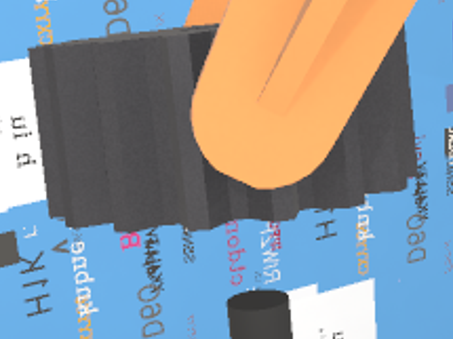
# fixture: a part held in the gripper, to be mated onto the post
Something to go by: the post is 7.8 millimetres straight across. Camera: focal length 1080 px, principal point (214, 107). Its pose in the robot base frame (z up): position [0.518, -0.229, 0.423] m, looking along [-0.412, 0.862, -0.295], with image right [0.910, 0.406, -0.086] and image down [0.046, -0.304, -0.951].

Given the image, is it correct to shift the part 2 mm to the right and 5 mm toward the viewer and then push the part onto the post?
Not yet. Swing the part's tail end 2.9 degrees toward the viewer, pivoting on its leading end. Then make that move, and slide it straight on.

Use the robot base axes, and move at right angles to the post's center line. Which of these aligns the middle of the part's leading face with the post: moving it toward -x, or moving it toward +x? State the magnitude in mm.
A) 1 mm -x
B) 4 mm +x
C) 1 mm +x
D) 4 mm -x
B

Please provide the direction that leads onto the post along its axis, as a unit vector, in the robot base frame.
[0.08, -0.13, -0.99]

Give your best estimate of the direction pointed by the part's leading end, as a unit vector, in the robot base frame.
[0.11, -0.17, -0.98]
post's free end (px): (257, 299)
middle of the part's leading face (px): (233, 189)
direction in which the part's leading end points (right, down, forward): [0.11, 0.99, 0.10]
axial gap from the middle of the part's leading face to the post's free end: 13 mm
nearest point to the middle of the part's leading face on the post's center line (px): (247, 197)
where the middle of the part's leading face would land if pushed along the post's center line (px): (243, 288)
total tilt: 3.0 degrees
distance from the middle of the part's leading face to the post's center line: 5 mm
